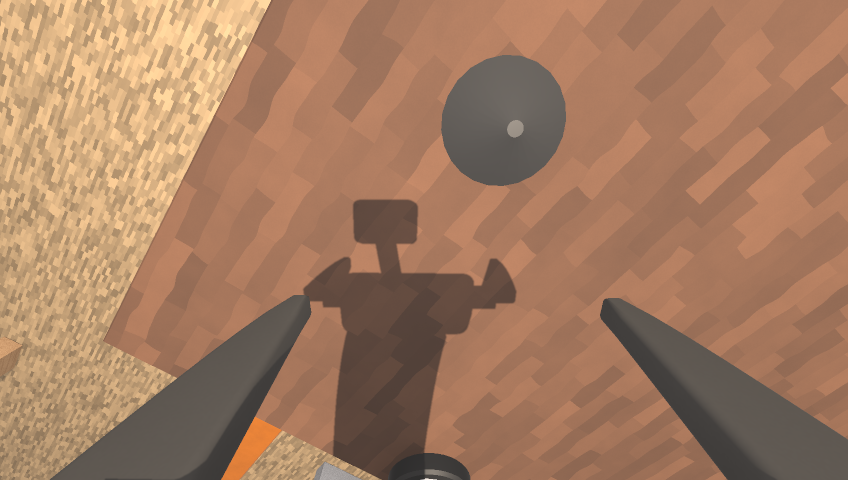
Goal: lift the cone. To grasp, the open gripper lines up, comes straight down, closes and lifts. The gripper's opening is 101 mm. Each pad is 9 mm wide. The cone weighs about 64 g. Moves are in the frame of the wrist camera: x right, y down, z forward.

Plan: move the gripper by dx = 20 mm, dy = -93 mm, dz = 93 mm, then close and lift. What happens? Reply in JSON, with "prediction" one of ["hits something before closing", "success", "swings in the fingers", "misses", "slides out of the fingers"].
{"prediction": "slides out of the fingers"}
